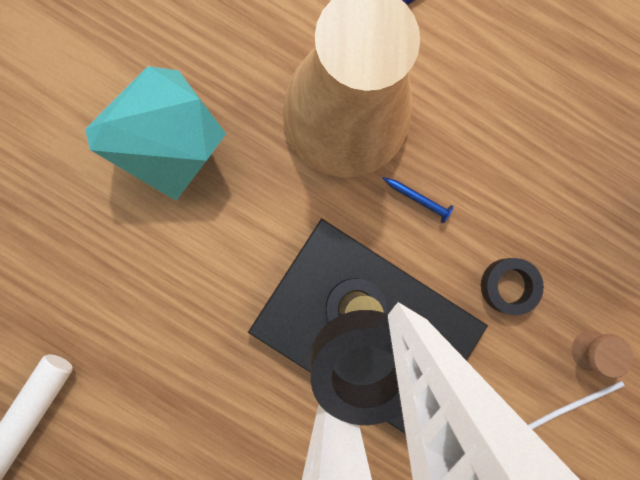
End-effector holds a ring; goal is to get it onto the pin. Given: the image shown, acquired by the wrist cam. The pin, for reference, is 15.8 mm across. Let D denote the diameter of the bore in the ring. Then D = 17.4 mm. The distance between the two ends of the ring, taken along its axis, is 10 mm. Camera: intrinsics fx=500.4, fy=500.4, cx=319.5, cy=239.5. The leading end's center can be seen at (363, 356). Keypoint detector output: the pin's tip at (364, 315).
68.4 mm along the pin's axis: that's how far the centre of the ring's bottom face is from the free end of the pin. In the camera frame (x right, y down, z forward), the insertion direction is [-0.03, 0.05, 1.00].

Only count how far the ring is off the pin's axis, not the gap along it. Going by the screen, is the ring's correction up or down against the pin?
The correction is up on the screen.
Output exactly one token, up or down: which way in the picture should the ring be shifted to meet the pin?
up
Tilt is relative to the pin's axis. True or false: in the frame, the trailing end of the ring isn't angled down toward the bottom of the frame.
False
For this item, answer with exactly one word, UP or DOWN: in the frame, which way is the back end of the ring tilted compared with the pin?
DOWN
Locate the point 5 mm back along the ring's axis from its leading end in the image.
(365, 367)
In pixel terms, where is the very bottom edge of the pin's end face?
(364, 335)
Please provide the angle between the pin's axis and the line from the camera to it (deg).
9°
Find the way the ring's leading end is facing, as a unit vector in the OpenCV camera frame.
[-0.01, -0.32, 0.95]
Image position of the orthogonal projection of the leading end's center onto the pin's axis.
(395, 342)
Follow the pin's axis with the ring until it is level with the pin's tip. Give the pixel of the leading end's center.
(343, 325)
